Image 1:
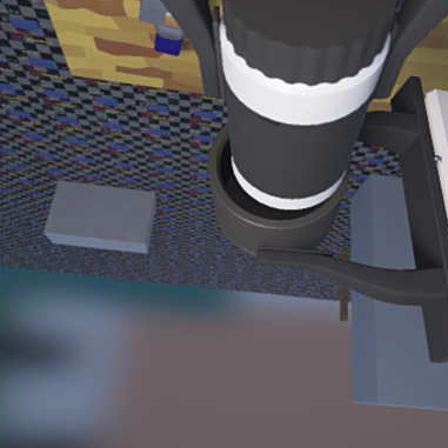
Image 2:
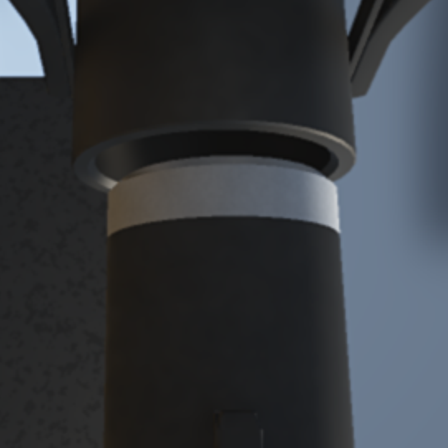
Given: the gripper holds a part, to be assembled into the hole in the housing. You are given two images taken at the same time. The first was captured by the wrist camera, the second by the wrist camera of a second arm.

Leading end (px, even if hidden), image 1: [288, 159]
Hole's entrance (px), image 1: [279, 161]
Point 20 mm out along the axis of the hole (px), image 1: [281, 132]
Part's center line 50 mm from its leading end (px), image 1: [299, 70]
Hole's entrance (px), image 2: [211, 172]
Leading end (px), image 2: [220, 187]
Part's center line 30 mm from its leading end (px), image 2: [224, 351]
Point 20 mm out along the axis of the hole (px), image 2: [213, 275]
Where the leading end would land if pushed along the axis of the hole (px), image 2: [219, 166]
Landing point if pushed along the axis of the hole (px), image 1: [288, 164]
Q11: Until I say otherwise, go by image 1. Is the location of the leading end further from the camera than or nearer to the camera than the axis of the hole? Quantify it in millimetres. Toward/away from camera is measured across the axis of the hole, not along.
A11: Nearer, 0.9 mm
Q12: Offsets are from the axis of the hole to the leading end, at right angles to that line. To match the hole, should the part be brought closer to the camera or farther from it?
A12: Farther
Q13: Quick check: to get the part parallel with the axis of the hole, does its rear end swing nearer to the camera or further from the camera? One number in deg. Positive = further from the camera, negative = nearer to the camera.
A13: 0.0
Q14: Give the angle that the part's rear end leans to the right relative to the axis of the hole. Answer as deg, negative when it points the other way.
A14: 0.0
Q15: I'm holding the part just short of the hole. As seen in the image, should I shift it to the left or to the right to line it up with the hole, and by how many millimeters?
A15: To the left, 3.5 mm
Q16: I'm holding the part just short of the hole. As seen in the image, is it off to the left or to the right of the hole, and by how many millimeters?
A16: To the right, 3.5 mm
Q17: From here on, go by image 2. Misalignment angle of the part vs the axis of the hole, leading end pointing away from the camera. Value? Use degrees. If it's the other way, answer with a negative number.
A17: 0.0
